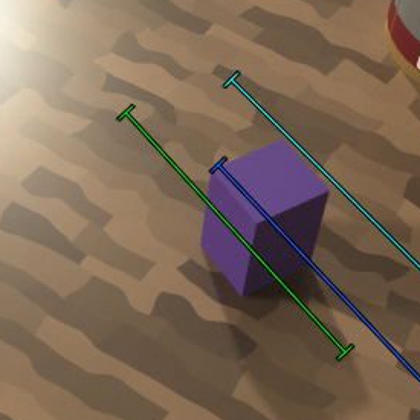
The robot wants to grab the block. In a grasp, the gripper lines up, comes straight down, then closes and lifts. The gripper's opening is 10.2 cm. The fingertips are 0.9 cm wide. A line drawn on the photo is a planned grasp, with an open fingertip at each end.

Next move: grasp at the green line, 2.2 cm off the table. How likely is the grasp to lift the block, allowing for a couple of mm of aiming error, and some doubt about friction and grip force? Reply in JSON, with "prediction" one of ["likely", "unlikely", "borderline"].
{"prediction": "likely"}
